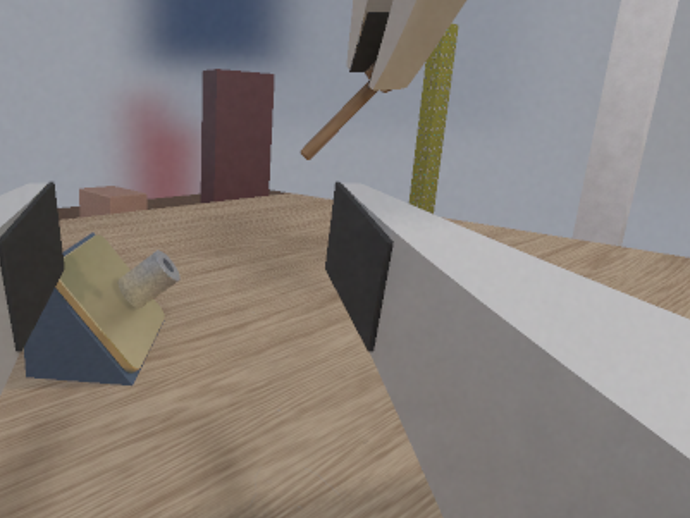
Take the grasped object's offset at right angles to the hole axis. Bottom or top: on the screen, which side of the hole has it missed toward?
top

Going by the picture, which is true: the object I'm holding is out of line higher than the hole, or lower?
higher

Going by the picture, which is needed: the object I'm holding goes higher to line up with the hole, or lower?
lower

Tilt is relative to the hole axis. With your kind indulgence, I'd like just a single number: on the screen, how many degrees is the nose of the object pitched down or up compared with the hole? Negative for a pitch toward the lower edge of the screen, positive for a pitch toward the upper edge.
-9°
